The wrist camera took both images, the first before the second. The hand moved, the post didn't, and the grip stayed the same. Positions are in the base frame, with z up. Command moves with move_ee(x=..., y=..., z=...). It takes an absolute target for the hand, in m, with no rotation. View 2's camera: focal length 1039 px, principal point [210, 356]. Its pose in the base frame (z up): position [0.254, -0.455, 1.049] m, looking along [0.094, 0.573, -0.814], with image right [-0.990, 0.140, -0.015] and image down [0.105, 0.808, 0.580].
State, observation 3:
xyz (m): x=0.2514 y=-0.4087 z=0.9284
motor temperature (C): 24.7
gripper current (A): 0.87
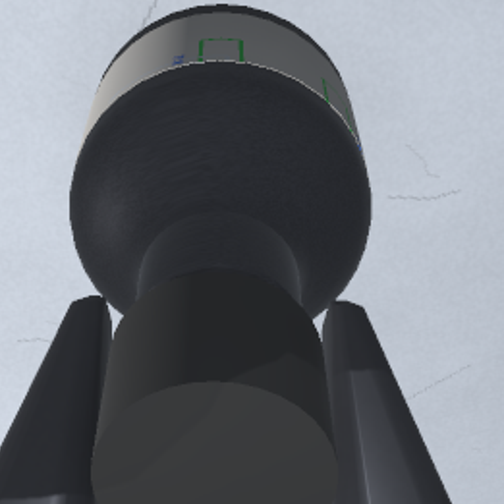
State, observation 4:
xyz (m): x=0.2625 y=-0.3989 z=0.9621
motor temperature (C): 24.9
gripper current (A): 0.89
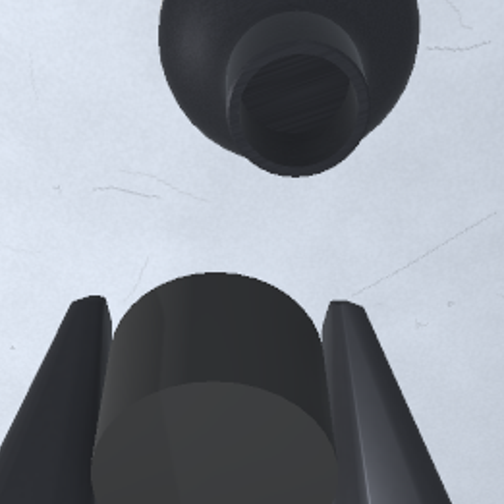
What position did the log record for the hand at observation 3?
x=0.2514 y=-0.4087 z=0.9284
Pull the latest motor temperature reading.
24.9 C
